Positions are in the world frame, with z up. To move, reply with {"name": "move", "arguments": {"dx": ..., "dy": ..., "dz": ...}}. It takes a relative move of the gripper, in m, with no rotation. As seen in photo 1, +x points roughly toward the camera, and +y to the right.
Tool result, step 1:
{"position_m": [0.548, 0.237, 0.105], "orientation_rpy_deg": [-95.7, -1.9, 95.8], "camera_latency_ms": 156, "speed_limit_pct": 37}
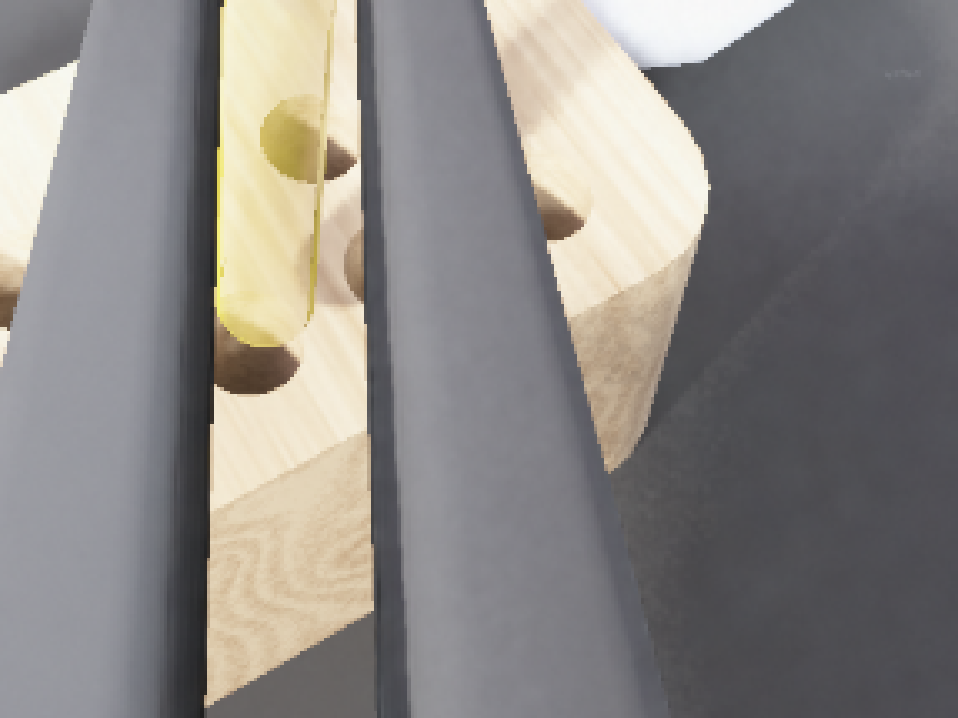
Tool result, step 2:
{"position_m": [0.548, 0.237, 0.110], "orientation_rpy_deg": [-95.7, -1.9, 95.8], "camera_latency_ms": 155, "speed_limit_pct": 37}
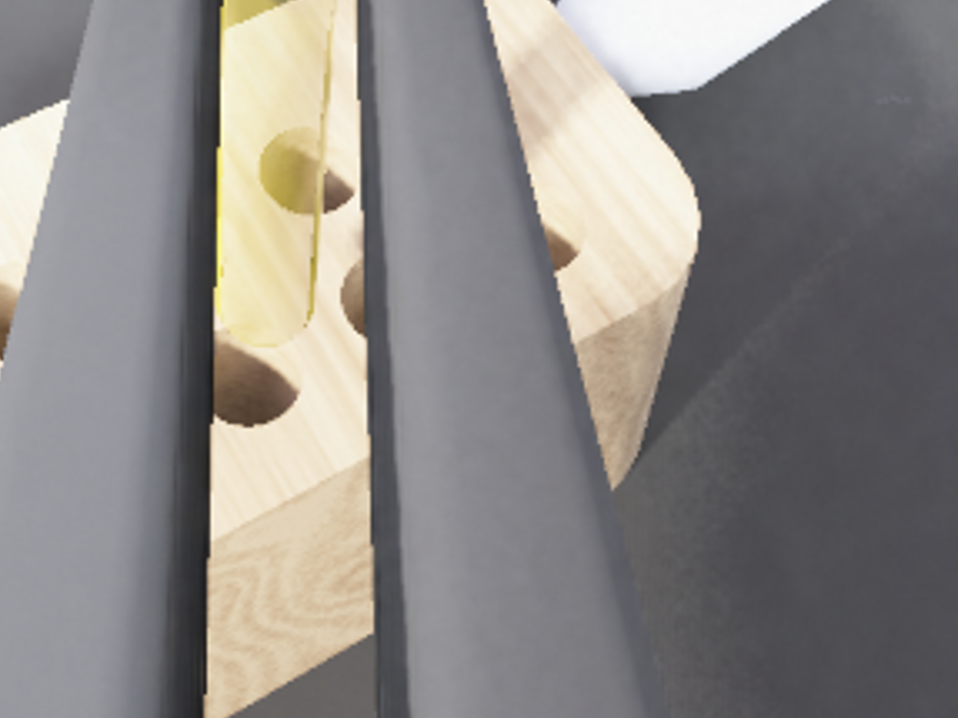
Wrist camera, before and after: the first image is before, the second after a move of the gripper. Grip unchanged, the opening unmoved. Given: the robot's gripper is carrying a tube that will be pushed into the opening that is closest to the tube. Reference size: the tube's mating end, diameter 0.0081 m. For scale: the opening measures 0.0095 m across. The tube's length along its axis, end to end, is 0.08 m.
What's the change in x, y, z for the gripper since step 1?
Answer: [0.000, 0.000, 0.005]
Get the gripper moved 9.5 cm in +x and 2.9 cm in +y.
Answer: {"name": "move", "arguments": {"dx": 0.095, "dy": 0.029, "dz": 0.000}}
